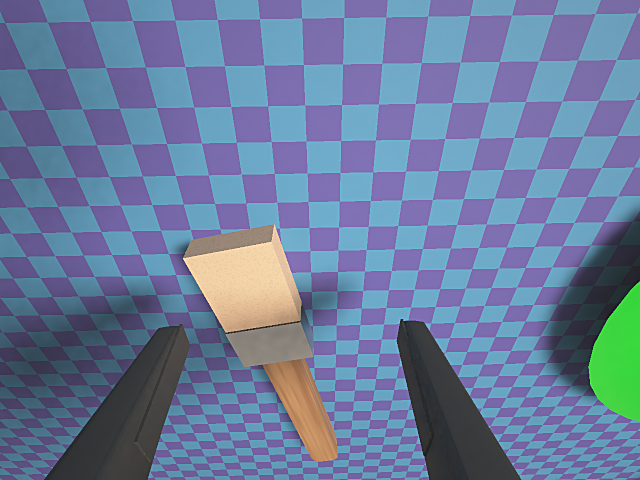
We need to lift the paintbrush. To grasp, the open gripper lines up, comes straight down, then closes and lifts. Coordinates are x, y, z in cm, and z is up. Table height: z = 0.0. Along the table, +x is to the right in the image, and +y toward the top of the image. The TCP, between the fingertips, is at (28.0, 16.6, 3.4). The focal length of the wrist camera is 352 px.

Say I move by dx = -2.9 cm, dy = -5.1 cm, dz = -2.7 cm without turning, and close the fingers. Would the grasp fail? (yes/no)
no

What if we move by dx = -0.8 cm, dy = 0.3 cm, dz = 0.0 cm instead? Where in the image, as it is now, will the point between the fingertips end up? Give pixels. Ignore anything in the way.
(270, 328)

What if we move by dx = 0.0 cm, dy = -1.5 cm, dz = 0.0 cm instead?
(294, 356)
